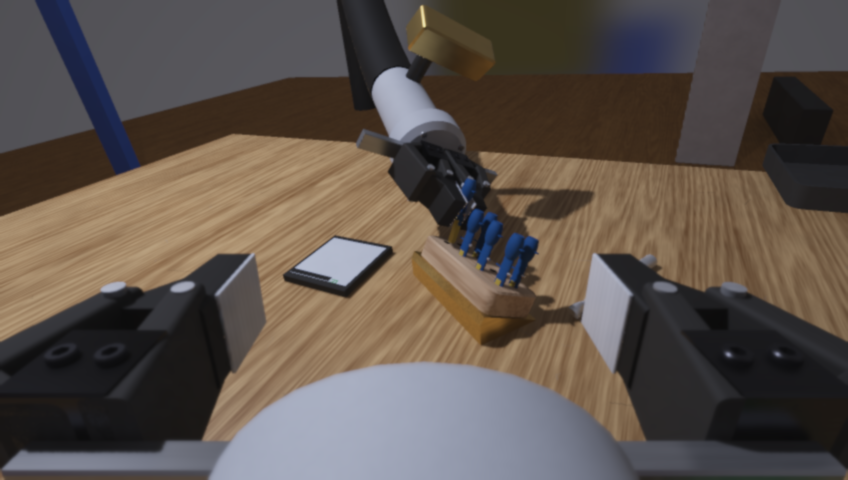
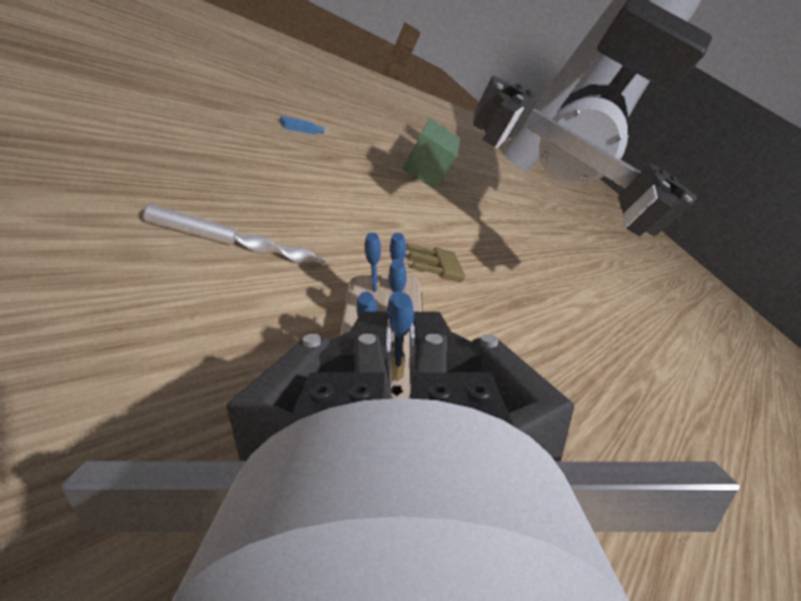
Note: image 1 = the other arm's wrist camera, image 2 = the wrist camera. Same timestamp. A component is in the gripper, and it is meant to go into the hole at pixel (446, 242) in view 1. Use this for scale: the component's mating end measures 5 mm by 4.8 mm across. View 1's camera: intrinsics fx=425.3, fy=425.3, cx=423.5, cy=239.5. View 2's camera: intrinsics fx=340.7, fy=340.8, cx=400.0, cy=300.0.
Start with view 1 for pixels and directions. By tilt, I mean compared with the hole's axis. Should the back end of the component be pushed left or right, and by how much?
Right, 3°
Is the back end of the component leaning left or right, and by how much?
Left, 3°
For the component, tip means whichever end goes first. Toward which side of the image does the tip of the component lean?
Right
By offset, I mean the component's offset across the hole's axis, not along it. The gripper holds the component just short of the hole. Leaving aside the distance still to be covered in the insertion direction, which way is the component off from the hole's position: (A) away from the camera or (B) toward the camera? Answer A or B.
B
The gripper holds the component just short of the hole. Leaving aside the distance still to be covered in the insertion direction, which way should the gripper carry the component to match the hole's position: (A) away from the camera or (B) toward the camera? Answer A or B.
A
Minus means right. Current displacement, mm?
-2.7 mm
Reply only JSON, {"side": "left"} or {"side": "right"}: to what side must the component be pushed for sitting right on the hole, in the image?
{"side": "left"}
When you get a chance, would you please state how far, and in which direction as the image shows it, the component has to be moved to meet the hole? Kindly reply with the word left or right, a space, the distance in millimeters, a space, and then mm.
left 2.7 mm
